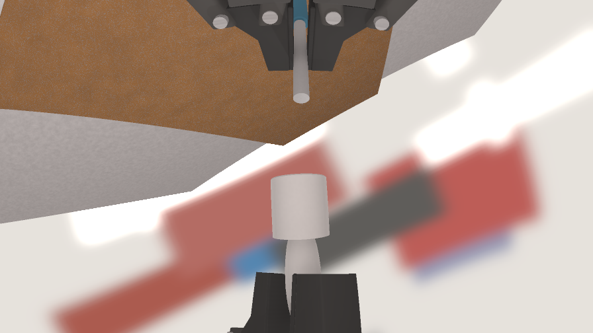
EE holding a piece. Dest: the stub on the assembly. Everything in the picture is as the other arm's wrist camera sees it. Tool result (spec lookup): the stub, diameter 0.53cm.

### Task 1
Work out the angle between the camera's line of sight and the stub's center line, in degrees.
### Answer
51°

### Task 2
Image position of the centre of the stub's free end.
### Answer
(301, 98)

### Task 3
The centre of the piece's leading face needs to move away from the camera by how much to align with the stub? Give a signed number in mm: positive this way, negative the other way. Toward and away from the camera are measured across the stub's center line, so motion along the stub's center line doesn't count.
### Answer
0.7

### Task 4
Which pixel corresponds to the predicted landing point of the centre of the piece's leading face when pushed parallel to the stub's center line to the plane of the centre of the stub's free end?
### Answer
(297, 97)

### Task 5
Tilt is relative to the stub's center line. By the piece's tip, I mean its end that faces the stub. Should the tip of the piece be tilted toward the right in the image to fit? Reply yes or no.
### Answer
yes

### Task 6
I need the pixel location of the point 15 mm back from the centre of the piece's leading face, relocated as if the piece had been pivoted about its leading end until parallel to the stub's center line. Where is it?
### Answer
(298, 236)

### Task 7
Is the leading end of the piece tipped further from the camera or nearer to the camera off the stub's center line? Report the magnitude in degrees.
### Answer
nearer, 9°

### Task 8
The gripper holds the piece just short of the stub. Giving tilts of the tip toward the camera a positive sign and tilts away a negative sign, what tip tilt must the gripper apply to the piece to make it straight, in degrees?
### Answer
-9°

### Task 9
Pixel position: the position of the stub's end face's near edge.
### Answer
(301, 93)

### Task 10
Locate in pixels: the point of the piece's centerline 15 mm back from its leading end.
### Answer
(301, 235)

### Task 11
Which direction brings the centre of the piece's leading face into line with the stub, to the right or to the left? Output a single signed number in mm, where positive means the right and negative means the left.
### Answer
1.1

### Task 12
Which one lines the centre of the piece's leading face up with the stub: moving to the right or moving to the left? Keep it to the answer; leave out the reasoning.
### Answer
right

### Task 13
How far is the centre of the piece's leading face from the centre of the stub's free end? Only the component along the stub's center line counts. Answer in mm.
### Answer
27.1 mm

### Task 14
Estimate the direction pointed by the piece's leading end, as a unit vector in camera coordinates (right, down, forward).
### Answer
[-0.05, -0.98, 0.21]

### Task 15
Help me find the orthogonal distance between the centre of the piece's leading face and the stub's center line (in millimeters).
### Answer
1.3 mm
